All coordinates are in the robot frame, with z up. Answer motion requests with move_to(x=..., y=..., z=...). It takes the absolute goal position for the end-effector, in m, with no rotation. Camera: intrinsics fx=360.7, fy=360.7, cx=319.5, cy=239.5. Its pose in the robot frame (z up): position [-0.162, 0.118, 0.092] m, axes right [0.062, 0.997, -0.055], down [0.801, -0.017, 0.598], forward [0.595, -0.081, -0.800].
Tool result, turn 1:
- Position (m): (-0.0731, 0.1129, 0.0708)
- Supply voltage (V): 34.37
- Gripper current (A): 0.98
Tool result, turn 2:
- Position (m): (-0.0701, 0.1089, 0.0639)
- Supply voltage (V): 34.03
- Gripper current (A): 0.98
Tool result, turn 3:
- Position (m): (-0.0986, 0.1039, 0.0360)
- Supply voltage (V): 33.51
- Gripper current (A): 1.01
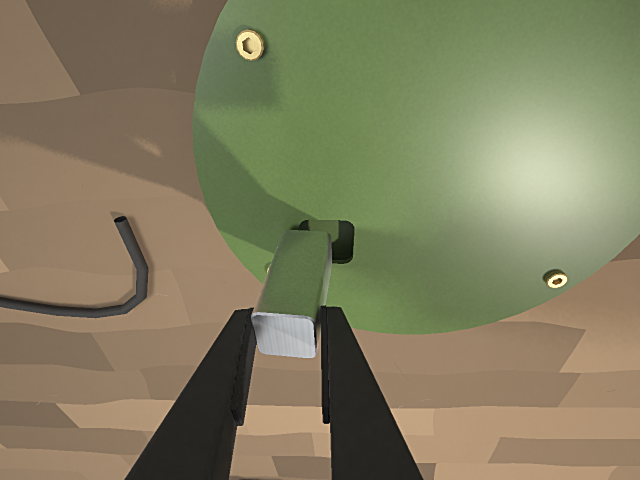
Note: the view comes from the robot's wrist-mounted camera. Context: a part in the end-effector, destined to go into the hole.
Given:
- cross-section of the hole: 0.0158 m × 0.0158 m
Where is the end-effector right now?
(-0.0986, 0.1039, 0.0360)

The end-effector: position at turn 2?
(-0.0701, 0.1089, 0.0639)

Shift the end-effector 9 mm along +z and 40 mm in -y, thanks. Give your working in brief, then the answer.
Now at (-0.0986, 0.1039, 0.0360)
Move by (0.0000, -0.0400, 0.0090)
x: -0.0986 + 0.0000 = -0.0986
y: 0.1039 - 0.0400 = 0.0639
z: 0.0360 + 0.0090 = 0.0450
=> move_to(x=-0.0986, y=0.0639, z=0.0450)
